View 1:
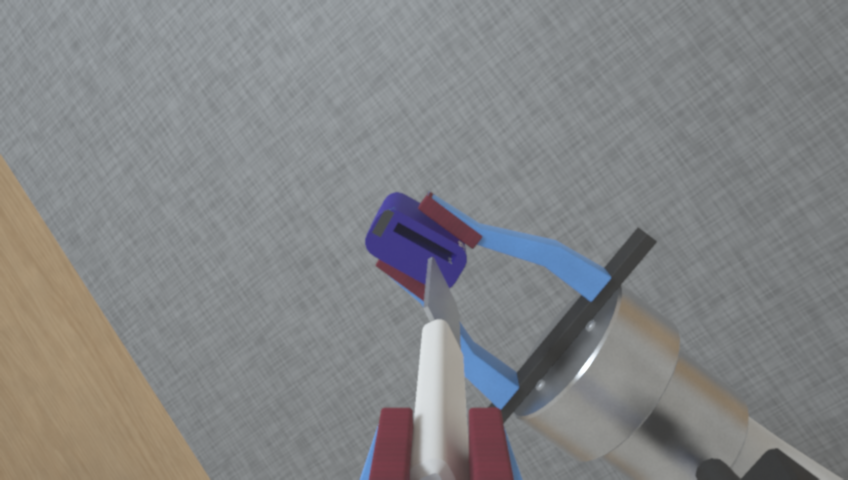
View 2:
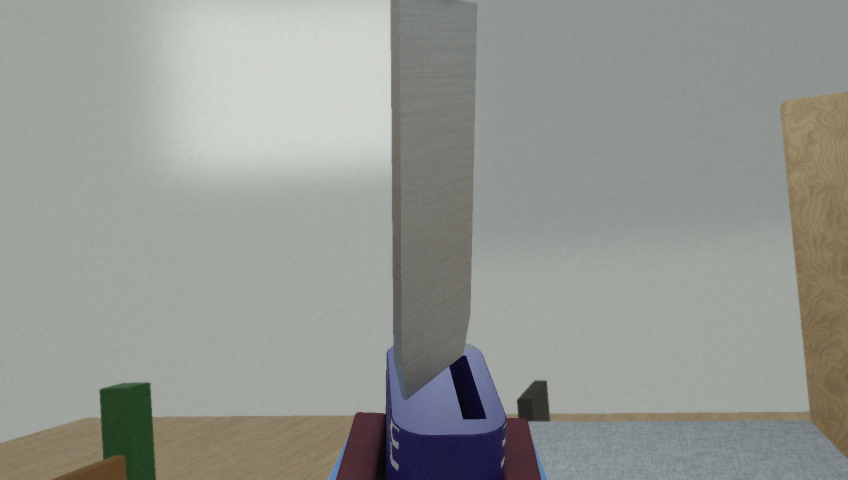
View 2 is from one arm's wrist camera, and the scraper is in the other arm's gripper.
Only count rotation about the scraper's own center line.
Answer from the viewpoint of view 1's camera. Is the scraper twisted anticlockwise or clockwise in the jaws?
anticlockwise
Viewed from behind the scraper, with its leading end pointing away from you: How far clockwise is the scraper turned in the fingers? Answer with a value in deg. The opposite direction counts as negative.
-25
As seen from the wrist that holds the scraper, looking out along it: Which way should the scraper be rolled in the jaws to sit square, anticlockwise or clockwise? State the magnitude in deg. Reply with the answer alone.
clockwise, 25 degrees
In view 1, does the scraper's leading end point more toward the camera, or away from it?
away
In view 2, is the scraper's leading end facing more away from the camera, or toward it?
away
